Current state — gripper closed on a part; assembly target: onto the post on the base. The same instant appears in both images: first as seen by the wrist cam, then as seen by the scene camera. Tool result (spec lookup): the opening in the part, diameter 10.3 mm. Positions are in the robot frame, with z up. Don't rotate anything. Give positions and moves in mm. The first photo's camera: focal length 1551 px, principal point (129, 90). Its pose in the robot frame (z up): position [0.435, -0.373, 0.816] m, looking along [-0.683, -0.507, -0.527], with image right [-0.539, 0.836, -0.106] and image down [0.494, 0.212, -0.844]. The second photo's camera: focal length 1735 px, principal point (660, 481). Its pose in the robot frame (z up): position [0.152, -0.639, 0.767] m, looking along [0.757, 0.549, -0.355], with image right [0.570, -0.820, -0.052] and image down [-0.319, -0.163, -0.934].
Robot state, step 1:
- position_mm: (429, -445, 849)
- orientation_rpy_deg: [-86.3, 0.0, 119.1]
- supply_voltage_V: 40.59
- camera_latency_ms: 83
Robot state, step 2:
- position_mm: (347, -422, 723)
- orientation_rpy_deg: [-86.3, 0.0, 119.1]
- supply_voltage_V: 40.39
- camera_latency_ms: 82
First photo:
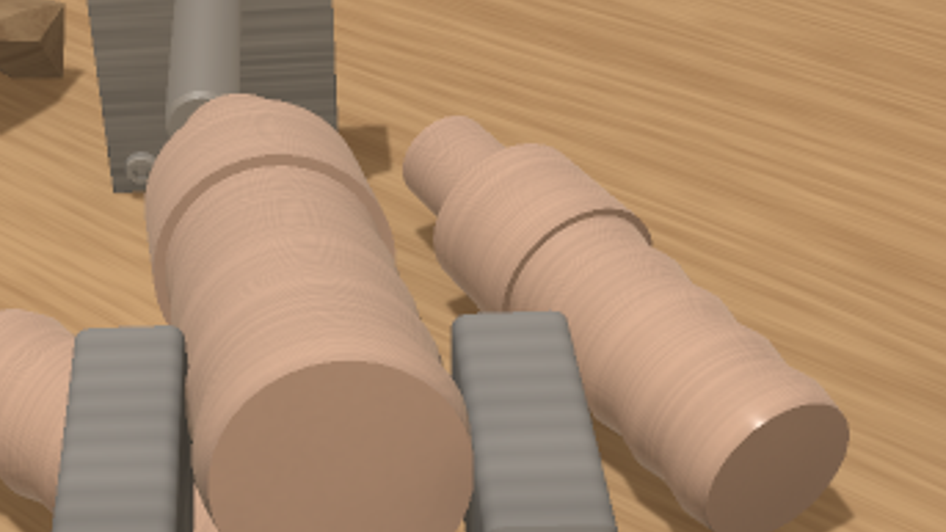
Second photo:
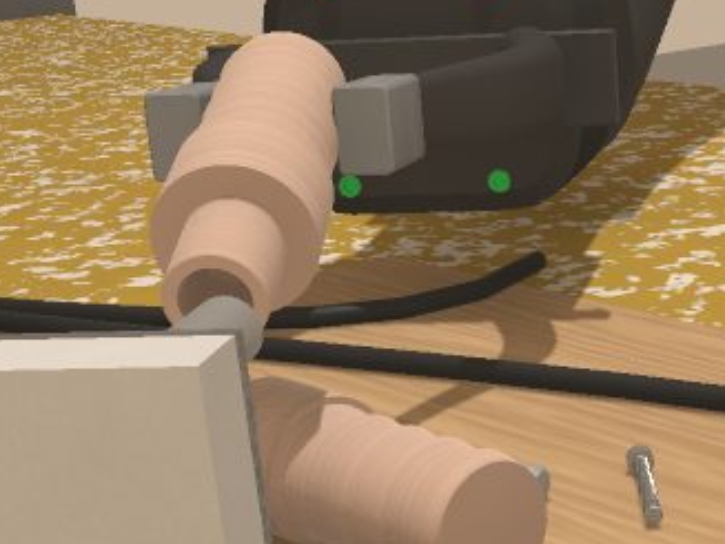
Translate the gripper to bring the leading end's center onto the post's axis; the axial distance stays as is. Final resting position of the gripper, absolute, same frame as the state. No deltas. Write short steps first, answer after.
Now at (347, -422, 723)
Move by (2, -4, -2)
x: 347 + 2 = 349
y: -422 - 4 = -426
z: 723 - 2 = 721
Answer: (349, -426, 721)
